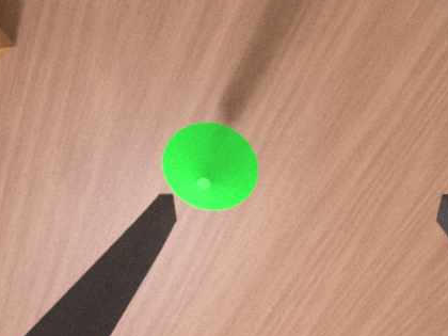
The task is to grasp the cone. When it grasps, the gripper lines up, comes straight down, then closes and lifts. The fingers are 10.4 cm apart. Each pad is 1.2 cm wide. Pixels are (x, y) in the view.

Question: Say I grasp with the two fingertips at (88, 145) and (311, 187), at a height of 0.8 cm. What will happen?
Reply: It slips out of the fingers as they lift.
